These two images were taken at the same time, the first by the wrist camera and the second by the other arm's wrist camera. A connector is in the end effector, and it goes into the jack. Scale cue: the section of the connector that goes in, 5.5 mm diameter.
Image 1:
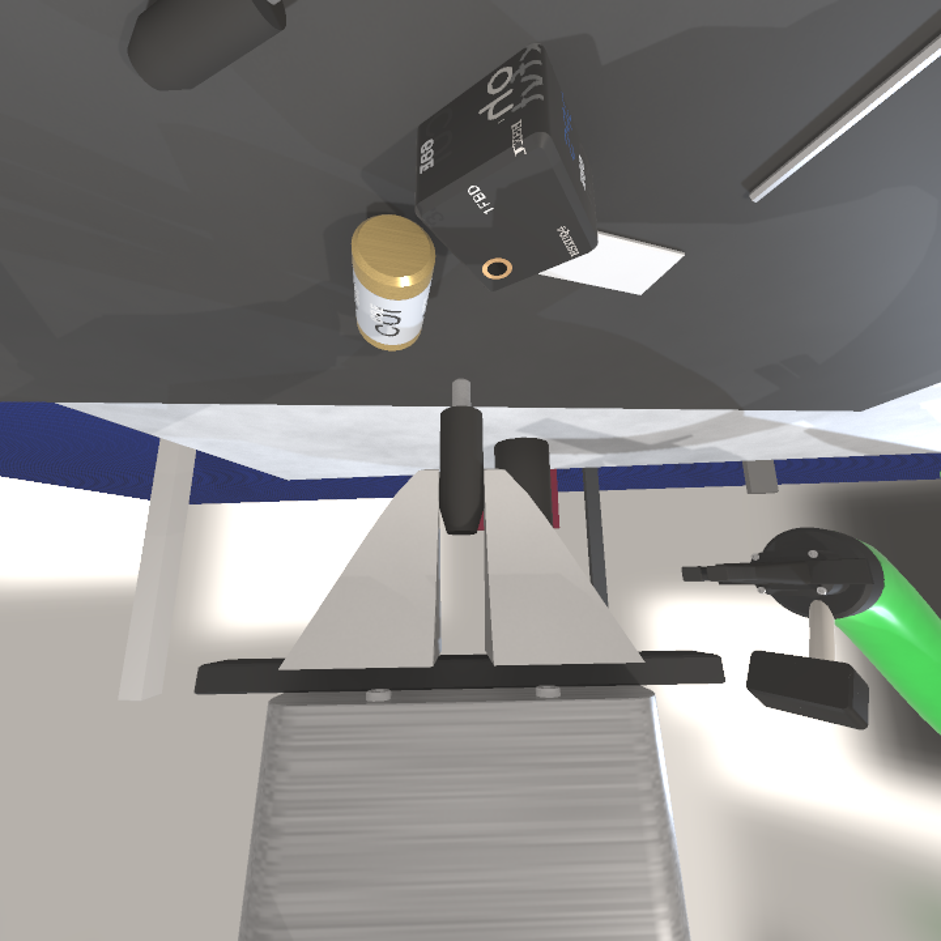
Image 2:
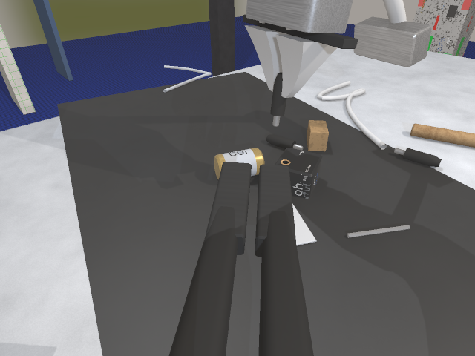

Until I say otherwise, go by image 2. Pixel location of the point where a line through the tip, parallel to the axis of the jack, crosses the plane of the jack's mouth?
(273, 158)
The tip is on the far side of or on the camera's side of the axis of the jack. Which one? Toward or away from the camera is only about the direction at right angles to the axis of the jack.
far side
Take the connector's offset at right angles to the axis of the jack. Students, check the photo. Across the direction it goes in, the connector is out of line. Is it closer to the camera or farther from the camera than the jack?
Farther
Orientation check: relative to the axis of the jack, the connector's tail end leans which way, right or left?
right
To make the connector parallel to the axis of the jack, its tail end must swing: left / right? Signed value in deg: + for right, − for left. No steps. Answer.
-3.9
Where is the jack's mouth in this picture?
(285, 162)
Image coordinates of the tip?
(275, 125)
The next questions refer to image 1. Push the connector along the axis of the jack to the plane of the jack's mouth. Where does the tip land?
(460, 281)
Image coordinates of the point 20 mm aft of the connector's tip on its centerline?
(461, 444)
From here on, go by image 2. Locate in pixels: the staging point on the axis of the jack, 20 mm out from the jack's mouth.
(287, 143)
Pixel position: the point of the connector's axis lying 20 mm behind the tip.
(278, 103)
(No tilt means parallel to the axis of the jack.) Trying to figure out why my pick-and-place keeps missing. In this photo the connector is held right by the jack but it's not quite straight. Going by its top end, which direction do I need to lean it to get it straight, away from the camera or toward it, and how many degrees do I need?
Toward the camera, 3.3°
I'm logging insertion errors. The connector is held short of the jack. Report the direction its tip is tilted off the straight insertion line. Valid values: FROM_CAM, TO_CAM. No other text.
TO_CAM
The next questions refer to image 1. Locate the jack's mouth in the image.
(497, 268)
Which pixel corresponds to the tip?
(461, 381)
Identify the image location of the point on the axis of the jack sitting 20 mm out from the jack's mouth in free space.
(498, 328)
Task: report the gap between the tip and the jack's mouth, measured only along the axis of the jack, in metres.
0.0341
